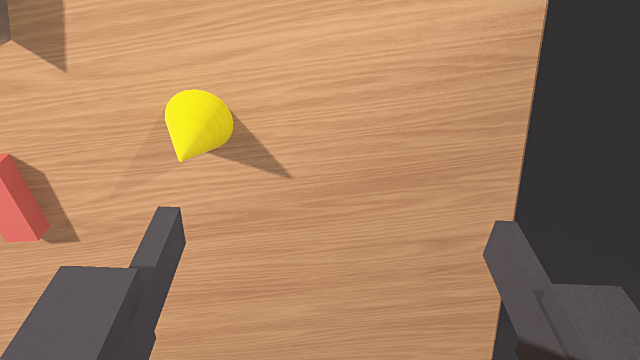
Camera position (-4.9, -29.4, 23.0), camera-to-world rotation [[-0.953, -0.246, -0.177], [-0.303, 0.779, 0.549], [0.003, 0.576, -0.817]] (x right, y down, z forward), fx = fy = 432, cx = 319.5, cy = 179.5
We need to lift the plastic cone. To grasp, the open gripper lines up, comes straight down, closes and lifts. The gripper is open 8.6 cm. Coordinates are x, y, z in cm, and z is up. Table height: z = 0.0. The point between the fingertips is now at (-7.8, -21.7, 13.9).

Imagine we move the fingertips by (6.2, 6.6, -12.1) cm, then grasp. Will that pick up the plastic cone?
Yes
